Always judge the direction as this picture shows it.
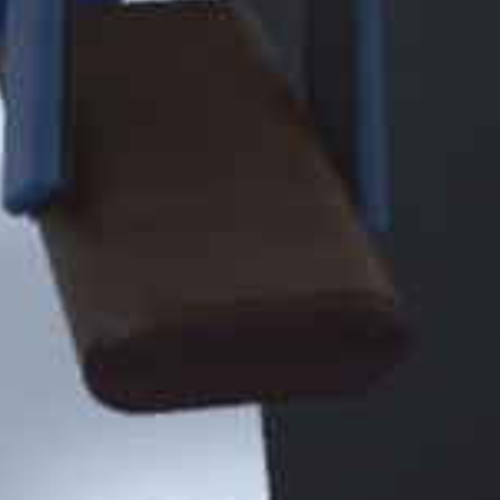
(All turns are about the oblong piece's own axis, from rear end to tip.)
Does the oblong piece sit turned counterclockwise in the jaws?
yes
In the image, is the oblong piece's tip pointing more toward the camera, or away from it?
toward
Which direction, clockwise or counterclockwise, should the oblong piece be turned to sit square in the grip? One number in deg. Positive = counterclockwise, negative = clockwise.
-15.4
